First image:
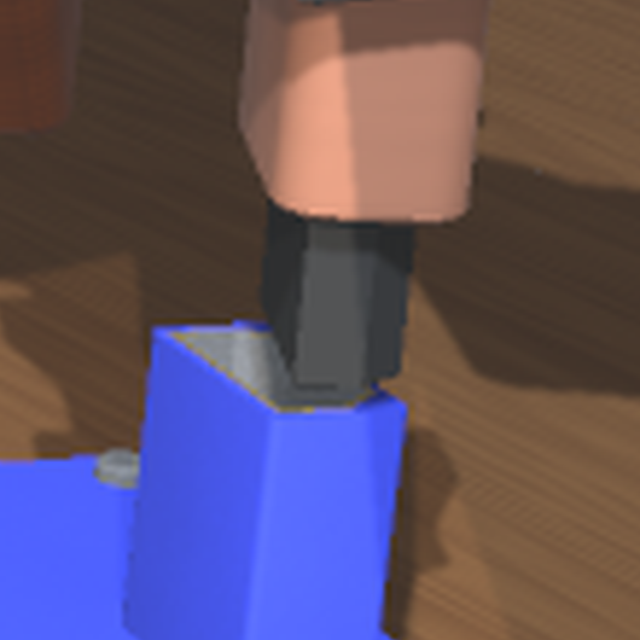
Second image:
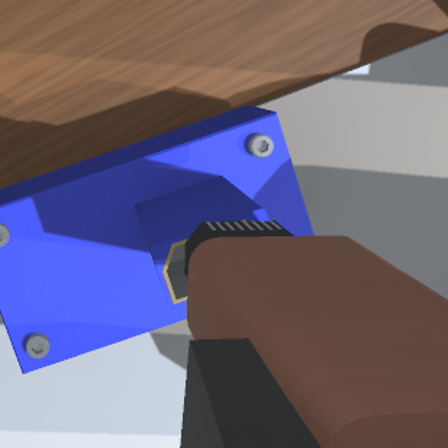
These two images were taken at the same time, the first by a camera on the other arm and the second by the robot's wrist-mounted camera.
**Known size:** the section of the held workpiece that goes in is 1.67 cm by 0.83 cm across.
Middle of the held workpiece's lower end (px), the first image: (330, 345)
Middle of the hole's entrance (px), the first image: (278, 368)
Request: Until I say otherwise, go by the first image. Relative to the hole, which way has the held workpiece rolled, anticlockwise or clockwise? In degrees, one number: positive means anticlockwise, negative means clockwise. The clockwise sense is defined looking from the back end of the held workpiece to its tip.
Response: -19.2
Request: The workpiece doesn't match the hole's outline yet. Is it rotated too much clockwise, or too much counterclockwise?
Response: It's rotated too much clockwise.
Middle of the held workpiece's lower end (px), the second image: (237, 246)
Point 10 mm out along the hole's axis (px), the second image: (236, 287)
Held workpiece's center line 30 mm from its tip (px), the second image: (349, 369)
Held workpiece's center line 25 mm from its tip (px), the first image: (365, 20)
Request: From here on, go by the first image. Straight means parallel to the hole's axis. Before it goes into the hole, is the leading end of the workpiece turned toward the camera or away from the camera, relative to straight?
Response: away
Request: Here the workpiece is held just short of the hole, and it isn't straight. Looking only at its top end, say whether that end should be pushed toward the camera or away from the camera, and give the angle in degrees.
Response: Away from the camera, 3.0°
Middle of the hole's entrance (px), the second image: (217, 259)
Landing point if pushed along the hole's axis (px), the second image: (231, 240)
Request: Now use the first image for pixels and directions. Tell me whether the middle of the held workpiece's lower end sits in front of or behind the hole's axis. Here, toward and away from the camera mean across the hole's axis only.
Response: In front
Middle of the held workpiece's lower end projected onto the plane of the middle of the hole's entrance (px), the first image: (326, 381)
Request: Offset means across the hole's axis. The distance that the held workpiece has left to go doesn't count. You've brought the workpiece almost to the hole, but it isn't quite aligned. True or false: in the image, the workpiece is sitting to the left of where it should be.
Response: False
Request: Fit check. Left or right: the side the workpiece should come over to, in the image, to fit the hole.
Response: Left
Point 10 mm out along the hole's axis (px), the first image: (294, 238)
